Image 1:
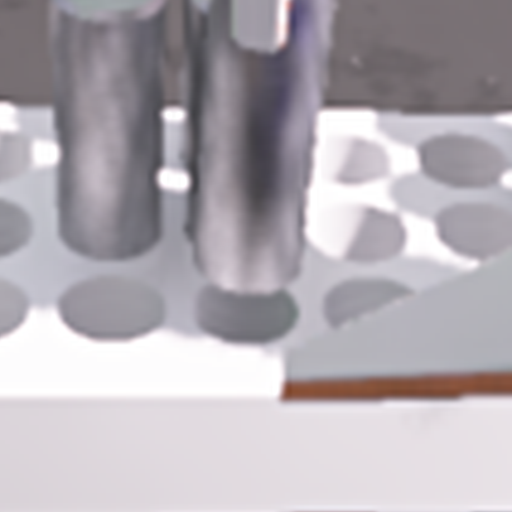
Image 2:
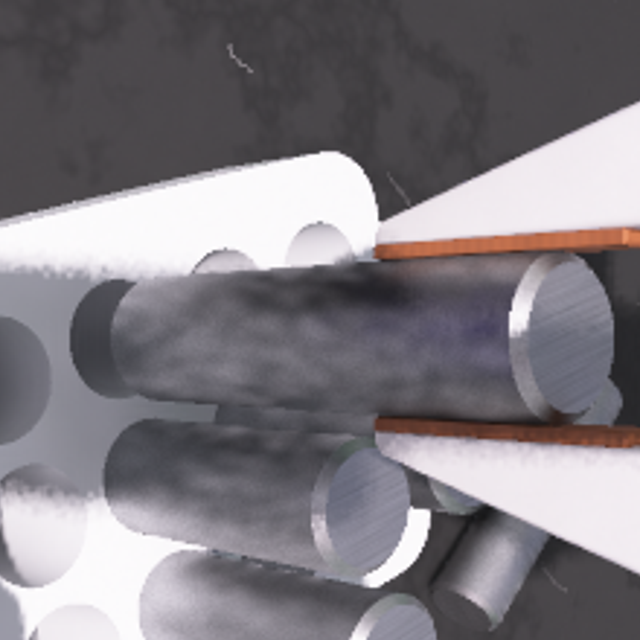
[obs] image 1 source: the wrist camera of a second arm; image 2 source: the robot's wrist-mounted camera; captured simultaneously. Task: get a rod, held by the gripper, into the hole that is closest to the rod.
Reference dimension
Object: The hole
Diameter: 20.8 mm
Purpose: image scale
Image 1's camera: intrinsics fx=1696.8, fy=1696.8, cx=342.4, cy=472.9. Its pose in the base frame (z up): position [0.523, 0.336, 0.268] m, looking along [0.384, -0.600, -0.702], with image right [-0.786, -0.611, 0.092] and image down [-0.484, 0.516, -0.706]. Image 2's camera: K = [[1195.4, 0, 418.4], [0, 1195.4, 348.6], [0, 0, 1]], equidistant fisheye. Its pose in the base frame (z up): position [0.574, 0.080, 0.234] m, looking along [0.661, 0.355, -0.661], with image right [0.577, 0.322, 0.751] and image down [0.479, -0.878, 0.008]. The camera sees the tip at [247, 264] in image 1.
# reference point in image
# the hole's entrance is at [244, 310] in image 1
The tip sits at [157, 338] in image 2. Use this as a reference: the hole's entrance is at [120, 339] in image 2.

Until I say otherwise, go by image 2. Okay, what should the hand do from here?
It's lined up and straight, so slide it straight in.
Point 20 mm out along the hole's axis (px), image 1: [250, 225]
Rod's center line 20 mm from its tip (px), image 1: [255, 175]
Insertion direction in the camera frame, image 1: [-0.09, 0.71, 0.70]
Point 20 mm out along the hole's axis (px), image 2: [190, 339]
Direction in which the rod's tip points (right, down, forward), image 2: [-0.74, -0.01, 0.68]
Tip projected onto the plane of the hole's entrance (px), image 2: [120, 338]
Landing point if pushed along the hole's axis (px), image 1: [244, 310]
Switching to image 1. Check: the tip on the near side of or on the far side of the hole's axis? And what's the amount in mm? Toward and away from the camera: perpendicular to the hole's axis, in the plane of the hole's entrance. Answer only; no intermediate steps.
0 mm
